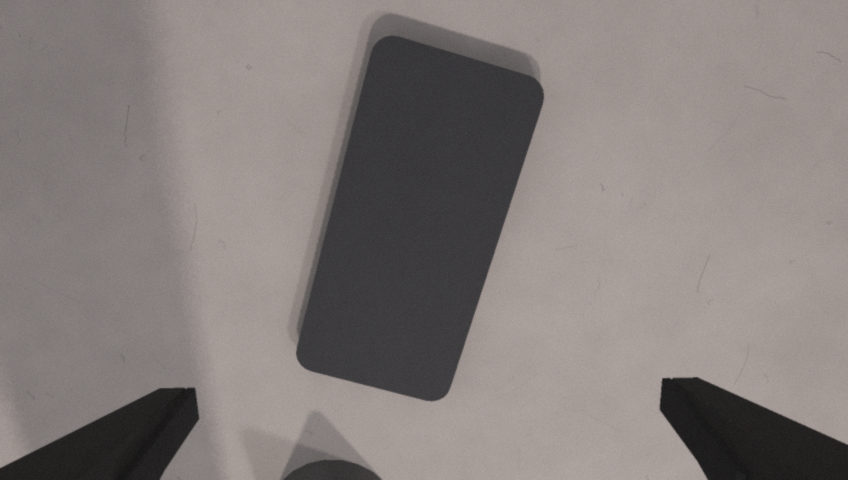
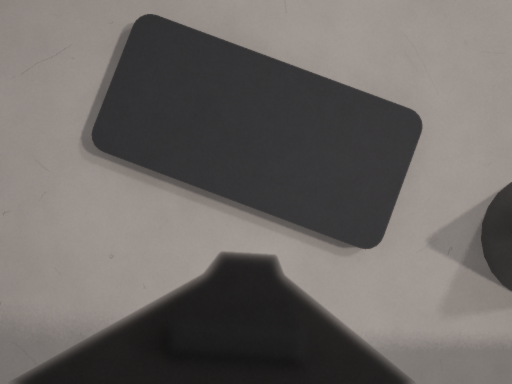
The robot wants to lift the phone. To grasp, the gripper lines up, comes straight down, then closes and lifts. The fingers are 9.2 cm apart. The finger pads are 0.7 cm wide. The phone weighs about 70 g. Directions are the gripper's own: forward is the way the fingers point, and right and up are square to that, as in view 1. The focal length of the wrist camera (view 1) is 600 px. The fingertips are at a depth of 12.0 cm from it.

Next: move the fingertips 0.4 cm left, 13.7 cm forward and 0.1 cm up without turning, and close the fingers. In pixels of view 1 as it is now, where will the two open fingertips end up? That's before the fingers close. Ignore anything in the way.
[304, 232] and [524, 228]

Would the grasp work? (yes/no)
yes

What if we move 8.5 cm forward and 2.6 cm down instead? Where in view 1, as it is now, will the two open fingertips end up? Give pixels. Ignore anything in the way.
[295, 344] and [559, 339]

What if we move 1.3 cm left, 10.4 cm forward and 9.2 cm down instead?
[284, 476] and [512, 472]

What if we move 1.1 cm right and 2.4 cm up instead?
[239, 289] and [725, 279]

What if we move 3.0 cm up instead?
[179, 258] and [672, 248]

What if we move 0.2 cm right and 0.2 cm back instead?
[201, 408] and [672, 398]

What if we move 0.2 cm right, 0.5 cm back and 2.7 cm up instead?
[182, 279] and [691, 268]

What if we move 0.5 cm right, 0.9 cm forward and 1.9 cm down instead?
[245, 456] and [660, 448]

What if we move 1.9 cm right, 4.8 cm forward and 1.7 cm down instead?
[331, 367] and [656, 360]
